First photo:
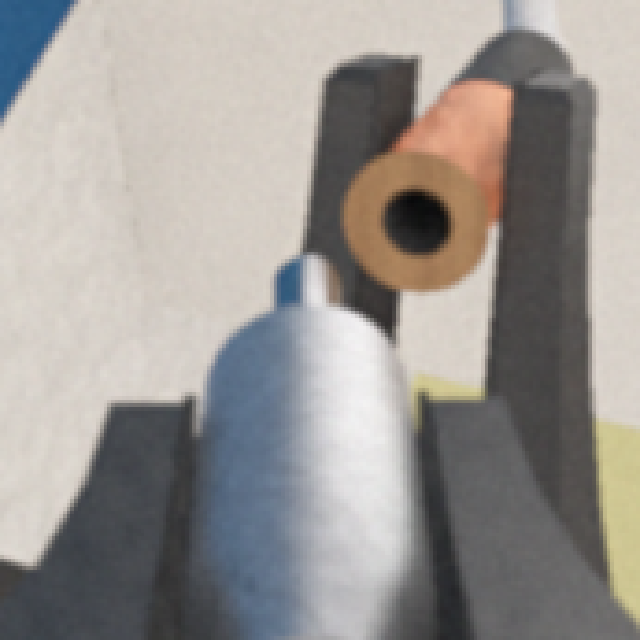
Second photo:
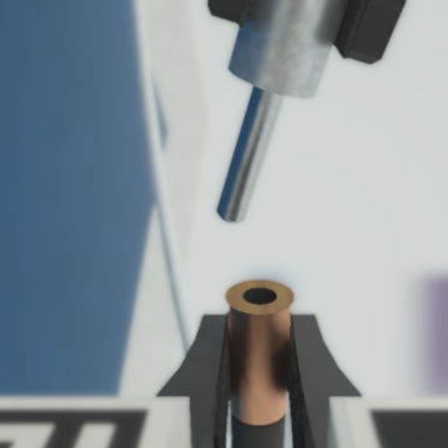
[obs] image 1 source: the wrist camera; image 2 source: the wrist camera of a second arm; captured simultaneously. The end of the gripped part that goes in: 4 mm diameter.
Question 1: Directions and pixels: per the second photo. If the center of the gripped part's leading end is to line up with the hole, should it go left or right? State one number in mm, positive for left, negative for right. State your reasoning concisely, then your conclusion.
Tip at [229, 218], hole at [259, 296]
Gap along the axis ≈ 11.7 mm
Pushed straight in, it lands at [230, 297]
Its miss has a component of 29.4 px left
Scale that way ≈ 7.39 px/mm
Offset = 29.4 / 7.39 = 4.0 mm
Final answer: -4.0
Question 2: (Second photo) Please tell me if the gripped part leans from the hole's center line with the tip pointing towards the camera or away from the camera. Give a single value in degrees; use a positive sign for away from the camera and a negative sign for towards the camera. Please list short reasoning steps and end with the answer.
If it were straight, the gripped part would be seen about 66° from end-on
It's seen about 67° from end-on
Its tail end leans 67 - 66 = 1° away from the camera, so its tip points towards the camera
Final answer: -1
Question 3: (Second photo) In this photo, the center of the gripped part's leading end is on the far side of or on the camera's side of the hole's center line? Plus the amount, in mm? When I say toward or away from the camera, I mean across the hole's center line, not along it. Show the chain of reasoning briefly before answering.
The second photo: tip at [229, 218], hole at [259, 296]
The first photo: tip at [305, 283], hole at [417, 222]
Let g be the gap along the axis, d the offset away from the second photo's camera, and s the offset to the right in the second photo
s ≈ -4.0 mm
In the second photo it looks 9.8 mm out along the axis: 0.86 g + 0.51 d + 0.01 s = 9.8
In the first photo it looks 6.9 mm out along the axis: 0.39 g - 0.77 d - 0.5 s = 6.9
Solving: g = 11.7 mm, d = -0.4 mm
Final answer: 0.4 mm to the camera's side
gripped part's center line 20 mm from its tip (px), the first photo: [307, 416]
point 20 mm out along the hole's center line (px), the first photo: [332, 334]
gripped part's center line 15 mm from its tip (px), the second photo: [264, 106]
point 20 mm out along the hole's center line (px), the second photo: [261, 154]
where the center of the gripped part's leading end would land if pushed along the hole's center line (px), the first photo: [356, 222]
